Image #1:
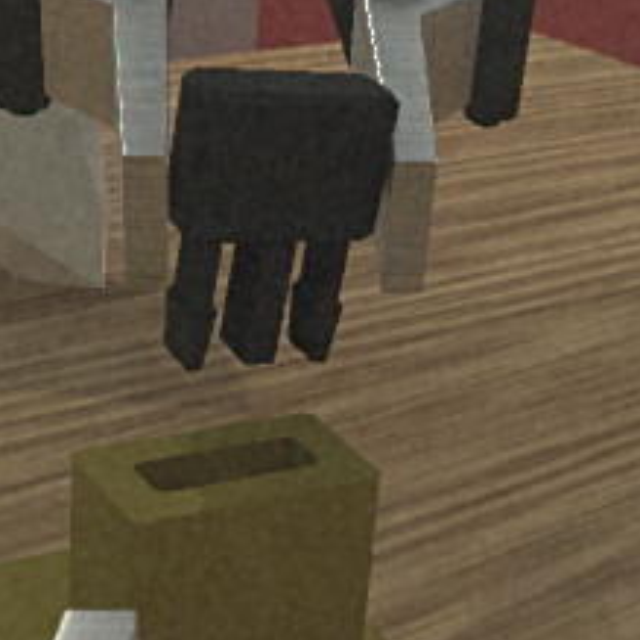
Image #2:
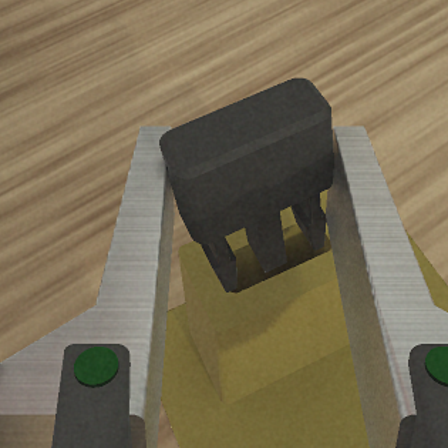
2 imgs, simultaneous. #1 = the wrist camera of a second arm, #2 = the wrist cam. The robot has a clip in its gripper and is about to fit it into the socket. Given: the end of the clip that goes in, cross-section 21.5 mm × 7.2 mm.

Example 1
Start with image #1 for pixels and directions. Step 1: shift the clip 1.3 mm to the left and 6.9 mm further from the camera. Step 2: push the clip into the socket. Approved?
No. That move goes the wrong way. Swing the clip's top 6 deg to the left, pivoting on its lower end. Move the clip 1.3 mm to the left and 6.9 mm nearer to the camera. Then push it straight in.

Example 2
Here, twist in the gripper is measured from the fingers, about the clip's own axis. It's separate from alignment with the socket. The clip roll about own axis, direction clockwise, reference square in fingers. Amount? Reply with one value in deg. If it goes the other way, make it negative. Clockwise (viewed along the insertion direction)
-24

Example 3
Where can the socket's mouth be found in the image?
(228, 463)

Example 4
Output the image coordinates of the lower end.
(245, 353)

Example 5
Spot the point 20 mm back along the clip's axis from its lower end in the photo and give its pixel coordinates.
(273, 202)

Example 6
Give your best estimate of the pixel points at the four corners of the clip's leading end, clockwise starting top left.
(162, 344), (300, 336), (327, 362), (186, 371)

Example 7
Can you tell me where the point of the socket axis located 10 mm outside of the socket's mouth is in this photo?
(232, 389)

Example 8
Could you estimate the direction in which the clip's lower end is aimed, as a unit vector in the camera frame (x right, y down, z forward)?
[-0.20, 0.88, 0.43]

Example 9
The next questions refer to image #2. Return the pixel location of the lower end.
(267, 253)

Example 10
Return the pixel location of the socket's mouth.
(274, 254)

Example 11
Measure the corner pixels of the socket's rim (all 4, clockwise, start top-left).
(213, 259), (313, 215), (335, 248), (231, 295)

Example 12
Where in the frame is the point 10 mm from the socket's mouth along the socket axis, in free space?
(274, 225)

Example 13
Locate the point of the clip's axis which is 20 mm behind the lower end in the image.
(255, 183)

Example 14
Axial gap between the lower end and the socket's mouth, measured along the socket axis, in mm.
11.8 mm

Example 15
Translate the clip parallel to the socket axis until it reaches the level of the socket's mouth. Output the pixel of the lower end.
(267, 286)

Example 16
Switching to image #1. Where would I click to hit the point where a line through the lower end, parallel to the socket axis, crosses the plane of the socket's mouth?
(240, 439)

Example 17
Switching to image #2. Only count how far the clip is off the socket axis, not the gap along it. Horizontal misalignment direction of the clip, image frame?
left

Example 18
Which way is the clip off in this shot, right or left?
It's off to the left.
